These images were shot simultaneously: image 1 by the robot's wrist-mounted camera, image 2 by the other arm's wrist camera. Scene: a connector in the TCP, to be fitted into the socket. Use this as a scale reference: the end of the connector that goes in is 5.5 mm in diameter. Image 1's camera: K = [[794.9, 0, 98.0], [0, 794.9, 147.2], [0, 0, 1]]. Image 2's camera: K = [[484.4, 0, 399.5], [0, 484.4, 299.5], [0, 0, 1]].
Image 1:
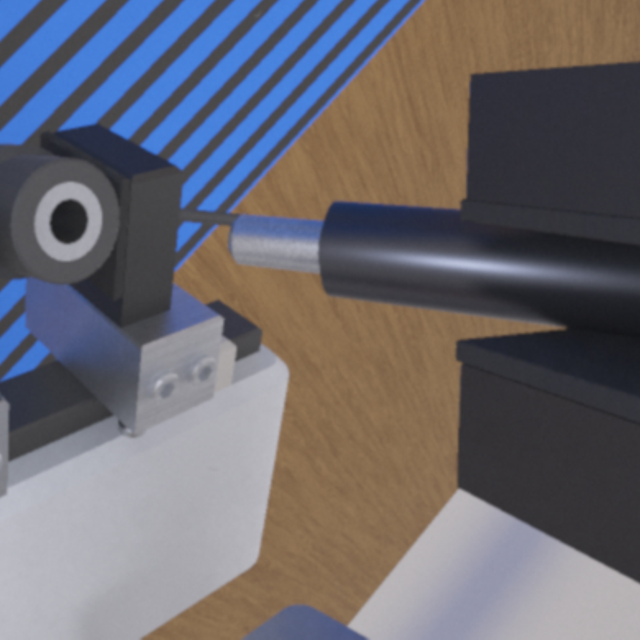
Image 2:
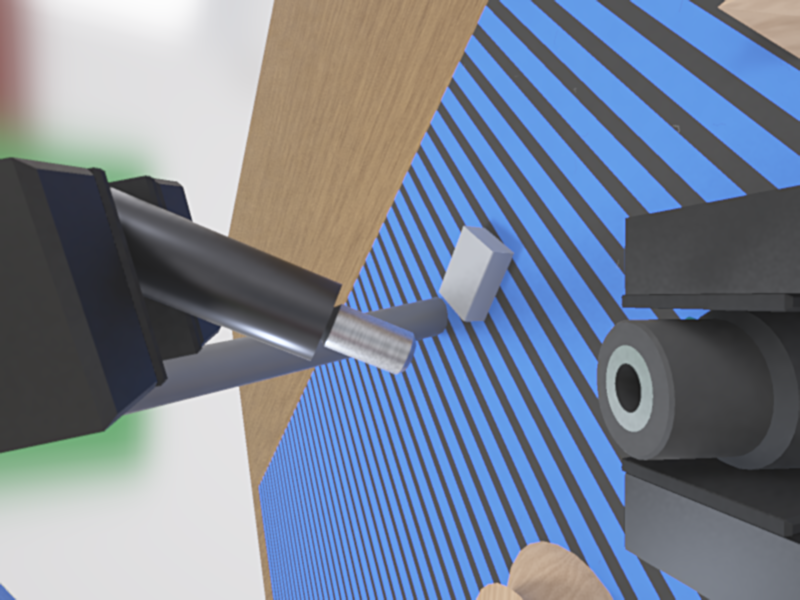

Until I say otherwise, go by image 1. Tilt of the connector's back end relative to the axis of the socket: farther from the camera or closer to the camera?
Farther
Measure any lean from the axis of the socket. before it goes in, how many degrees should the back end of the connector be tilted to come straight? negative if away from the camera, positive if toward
+23°
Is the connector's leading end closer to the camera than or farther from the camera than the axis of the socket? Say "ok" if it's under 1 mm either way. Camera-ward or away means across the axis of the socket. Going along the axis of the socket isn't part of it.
Farther
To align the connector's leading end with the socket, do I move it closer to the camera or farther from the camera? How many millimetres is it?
Closer, 4 mm
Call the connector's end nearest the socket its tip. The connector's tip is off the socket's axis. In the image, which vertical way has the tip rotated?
Down
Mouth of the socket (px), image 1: (69, 221)
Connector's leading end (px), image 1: (234, 238)
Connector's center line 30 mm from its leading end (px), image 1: (544, 269)
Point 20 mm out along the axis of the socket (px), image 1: (159, 239)
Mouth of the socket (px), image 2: (627, 387)
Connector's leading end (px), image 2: (409, 355)
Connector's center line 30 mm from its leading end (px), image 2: (170, 259)
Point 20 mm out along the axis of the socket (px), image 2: (473, 390)
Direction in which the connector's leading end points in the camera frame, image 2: [0.91, 0.38, 0.15]
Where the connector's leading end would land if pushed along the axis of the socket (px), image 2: (627, 353)
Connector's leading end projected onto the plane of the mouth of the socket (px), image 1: (95, 214)
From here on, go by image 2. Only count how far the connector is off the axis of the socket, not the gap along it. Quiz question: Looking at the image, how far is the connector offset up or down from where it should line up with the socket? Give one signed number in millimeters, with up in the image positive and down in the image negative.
+4 mm
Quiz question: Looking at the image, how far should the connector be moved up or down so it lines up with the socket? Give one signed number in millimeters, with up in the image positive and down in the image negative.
-4 mm
